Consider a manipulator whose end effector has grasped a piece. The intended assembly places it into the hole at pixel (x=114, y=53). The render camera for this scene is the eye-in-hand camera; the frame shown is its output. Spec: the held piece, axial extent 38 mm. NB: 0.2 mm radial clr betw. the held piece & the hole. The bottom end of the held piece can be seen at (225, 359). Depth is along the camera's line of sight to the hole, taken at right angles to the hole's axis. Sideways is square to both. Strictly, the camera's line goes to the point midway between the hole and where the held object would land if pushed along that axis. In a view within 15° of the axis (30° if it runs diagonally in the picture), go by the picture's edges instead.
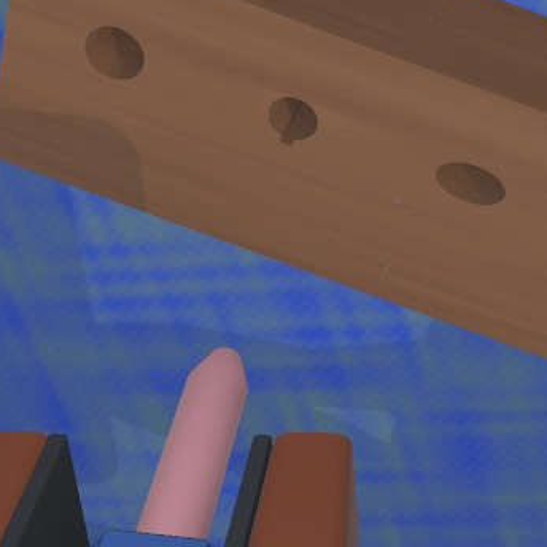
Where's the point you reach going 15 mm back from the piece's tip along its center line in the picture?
(182, 499)
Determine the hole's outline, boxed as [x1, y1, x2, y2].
[84, 26, 144, 79]
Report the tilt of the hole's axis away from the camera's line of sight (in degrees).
42°
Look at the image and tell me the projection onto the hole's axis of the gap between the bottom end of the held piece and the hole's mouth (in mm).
13 mm
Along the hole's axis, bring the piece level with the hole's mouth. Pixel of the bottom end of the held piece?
(276, 260)
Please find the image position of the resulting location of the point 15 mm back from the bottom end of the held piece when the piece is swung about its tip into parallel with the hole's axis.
(153, 498)
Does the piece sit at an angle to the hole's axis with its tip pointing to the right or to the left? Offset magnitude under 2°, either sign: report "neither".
left
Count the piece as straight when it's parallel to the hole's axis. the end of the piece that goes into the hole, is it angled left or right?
left
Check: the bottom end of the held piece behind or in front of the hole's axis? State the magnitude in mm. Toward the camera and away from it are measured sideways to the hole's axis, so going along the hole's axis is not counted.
behind, 12 mm
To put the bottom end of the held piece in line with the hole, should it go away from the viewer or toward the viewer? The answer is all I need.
toward
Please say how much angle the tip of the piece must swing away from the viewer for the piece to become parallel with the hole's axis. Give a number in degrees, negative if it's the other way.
-6
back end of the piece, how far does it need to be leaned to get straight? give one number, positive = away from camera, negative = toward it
+6°
